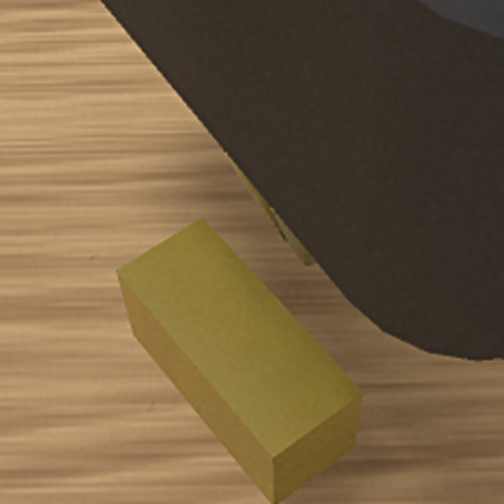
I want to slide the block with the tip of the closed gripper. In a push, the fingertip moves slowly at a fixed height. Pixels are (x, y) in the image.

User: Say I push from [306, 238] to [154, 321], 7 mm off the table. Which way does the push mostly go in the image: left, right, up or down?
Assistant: left

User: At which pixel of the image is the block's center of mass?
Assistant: [237, 361]

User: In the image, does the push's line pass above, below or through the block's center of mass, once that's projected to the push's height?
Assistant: Above it

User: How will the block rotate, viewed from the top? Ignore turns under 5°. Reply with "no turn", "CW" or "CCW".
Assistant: CCW
